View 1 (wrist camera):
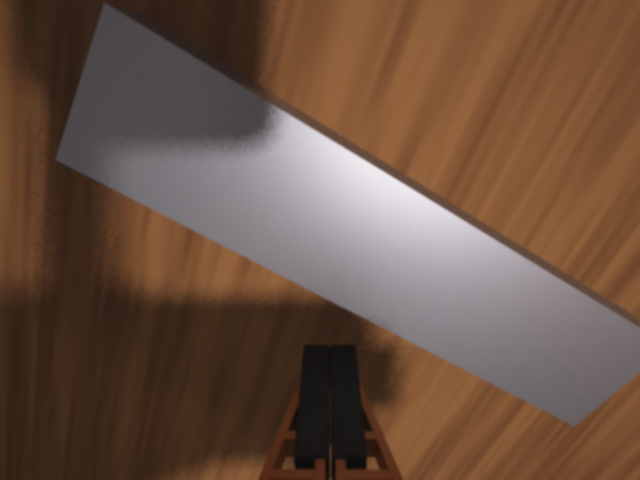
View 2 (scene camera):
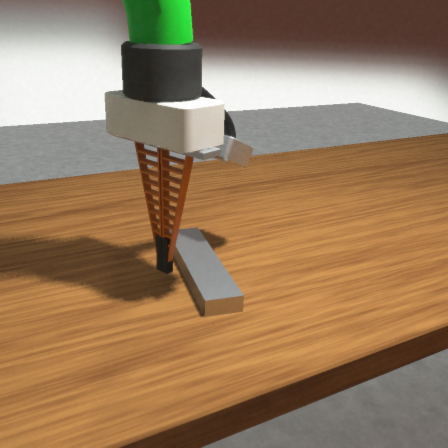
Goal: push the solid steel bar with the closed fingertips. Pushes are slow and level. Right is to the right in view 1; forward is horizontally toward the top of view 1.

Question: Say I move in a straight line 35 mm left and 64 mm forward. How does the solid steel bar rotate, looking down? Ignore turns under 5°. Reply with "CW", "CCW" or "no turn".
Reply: CW
